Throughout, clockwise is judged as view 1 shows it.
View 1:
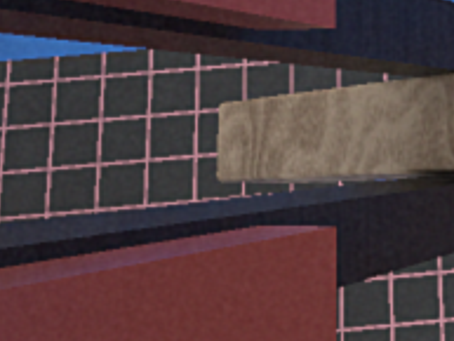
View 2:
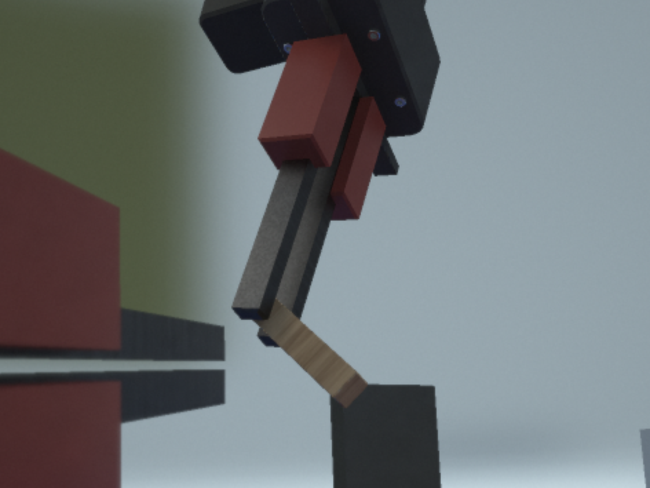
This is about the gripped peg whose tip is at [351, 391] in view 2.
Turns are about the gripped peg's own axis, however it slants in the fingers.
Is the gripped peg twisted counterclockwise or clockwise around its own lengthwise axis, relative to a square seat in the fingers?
clockwise
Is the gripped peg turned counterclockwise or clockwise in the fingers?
clockwise
